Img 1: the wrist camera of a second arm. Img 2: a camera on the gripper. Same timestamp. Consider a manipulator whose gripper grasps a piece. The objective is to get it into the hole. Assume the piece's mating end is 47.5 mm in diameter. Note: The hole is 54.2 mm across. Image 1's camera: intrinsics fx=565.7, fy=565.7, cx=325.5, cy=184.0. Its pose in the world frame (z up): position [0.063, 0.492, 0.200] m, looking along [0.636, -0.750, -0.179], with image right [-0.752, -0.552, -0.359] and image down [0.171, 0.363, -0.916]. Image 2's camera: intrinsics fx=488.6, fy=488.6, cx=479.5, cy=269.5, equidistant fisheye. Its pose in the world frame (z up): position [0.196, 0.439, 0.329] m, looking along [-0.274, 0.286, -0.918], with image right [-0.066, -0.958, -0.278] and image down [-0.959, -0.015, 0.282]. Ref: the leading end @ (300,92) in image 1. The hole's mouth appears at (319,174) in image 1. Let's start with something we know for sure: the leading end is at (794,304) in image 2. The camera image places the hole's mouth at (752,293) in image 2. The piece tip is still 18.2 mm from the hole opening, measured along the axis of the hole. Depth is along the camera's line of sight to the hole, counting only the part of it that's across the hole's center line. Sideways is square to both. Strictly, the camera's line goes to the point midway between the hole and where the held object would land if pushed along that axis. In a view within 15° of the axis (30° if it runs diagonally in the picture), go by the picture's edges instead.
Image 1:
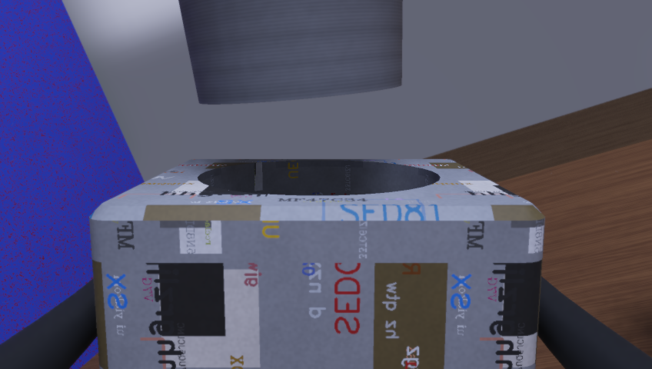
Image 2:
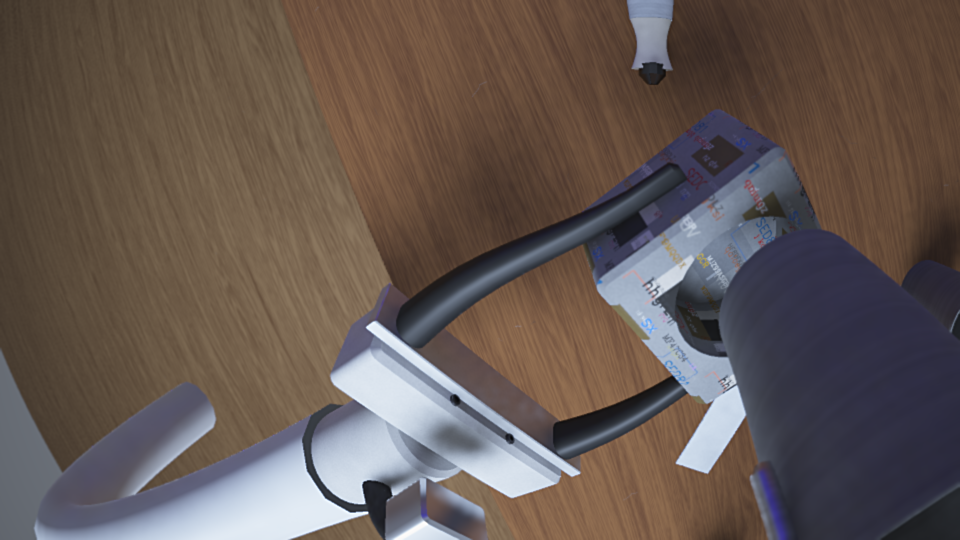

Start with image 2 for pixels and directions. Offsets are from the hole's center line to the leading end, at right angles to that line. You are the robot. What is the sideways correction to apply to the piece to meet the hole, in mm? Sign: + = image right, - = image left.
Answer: -8.3 mm
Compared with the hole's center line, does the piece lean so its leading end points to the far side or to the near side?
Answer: far side
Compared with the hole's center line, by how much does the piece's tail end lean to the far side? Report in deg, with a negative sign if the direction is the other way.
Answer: -5
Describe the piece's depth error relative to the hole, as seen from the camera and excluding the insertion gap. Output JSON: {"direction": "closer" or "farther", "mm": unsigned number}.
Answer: {"direction": "closer", "mm": 3.5}
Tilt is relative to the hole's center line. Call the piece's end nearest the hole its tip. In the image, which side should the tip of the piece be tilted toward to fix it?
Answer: Left
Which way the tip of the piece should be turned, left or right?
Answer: It should be turned to the left.
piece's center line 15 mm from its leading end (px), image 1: (294,27)
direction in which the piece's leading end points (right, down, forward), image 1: [0.09, 0.97, 0.21]
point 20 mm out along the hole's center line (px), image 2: (779,332)
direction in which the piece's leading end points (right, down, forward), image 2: [0.11, -0.50, 0.86]
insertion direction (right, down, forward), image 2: [0.01, -0.53, 0.85]
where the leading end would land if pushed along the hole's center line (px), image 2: (766,270)
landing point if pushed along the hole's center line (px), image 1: (301,169)
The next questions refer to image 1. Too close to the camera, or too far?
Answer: Too far.
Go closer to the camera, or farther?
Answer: Closer.
